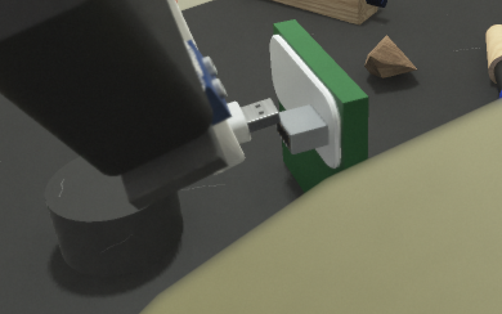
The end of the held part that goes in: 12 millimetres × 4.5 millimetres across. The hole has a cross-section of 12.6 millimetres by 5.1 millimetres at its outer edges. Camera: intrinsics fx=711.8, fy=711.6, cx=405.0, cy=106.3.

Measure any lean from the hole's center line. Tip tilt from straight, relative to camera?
9° toward the camera.

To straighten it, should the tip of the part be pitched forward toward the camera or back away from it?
The tip should be pitched back away from the camera.

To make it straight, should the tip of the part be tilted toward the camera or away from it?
The tip should be tilted 9° away from the camera.

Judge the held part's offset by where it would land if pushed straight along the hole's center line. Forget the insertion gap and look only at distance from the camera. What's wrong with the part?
Too close to the camera.

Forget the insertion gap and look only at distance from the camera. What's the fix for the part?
Move it away from the camera.

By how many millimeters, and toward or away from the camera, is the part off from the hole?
8 mm toward the camera.

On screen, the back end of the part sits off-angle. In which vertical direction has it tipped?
Down

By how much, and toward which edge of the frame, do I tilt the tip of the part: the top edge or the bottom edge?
4° toward the bottom edge

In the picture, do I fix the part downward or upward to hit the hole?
Fix it downward in the picture.

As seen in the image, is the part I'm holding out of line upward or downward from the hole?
upward
